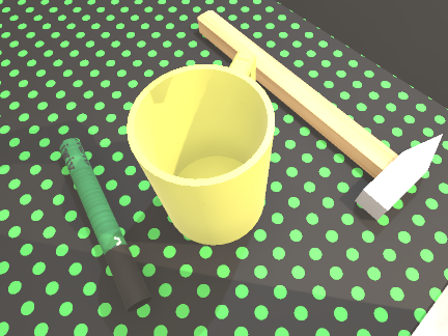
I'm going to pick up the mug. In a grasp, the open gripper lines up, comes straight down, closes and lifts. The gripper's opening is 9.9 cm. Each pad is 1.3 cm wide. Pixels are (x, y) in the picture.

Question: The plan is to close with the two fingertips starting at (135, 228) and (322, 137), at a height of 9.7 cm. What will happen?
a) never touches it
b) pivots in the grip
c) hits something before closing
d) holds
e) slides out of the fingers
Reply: e
